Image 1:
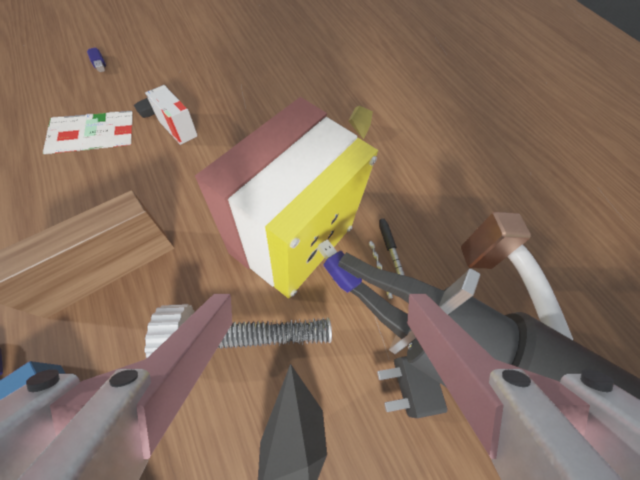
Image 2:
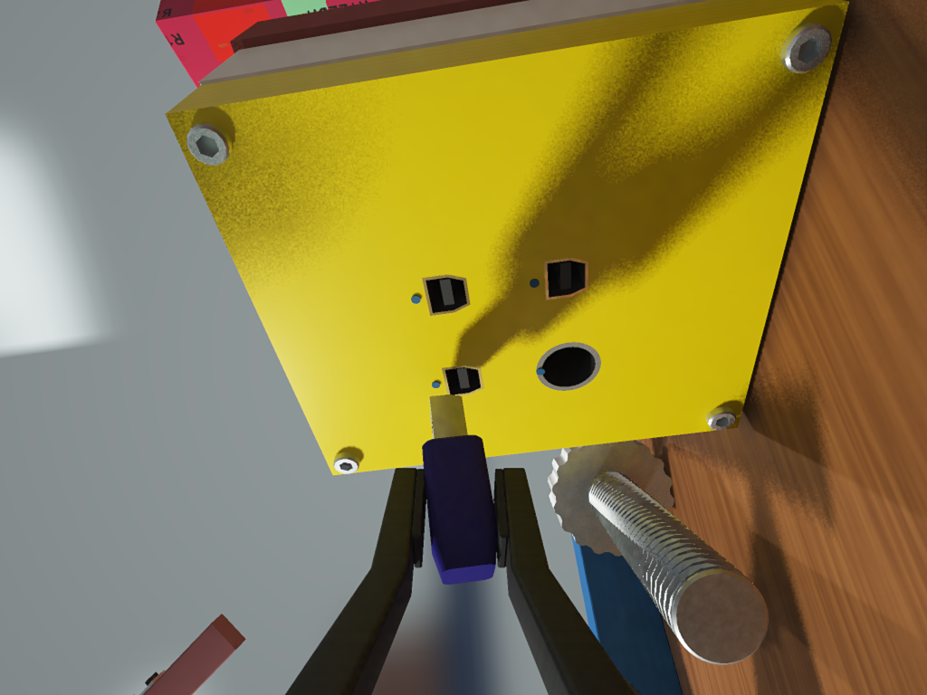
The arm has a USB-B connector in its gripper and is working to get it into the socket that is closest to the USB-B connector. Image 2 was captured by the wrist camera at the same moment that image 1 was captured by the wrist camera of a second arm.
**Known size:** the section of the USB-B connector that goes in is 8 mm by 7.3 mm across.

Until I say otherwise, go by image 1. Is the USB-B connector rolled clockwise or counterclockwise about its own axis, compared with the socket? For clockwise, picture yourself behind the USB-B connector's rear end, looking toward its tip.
Clockwise

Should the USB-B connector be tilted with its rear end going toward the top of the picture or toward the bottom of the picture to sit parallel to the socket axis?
Up

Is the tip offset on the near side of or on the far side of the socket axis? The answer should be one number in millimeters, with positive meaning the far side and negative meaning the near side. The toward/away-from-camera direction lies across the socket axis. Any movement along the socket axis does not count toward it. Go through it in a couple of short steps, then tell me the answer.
Image 1: tip at (321, 244), socket at (314, 241)
Image 2: tip at (445, 403), socket at (463, 380)
Let g be the gap along the axis, d the offset away from image 1's camera, and s the offset downward in image 1
s ≈ -1.6 mm
In image 1 it looks 5.4 mm out along the axis: 0.97 g + 0.24 d = 5.4
In image 2 it looks -4.4 mm across the axis (right is positive): 0.87 d + 0.49 s = -4.4
Solving: g = 6.6 mm, d = -4.2 mm
Answer: -4.2

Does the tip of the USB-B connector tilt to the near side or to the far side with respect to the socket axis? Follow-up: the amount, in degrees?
3° to the far side

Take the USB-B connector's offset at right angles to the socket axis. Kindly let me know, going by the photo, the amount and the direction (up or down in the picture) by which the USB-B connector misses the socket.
Up, 1.6 mm

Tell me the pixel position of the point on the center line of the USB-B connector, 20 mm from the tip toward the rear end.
(338, 266)

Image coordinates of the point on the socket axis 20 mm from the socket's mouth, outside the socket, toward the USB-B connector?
(336, 257)

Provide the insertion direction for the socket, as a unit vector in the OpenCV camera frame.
[-0.78, -0.58, 0.22]

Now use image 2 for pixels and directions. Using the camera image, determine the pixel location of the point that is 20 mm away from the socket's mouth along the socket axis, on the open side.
(467, 445)

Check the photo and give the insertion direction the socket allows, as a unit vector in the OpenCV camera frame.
[-0.03, -0.63, 0.77]

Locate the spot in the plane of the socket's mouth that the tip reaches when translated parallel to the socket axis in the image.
(445, 383)

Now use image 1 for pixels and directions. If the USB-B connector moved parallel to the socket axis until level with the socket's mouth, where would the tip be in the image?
(314, 239)
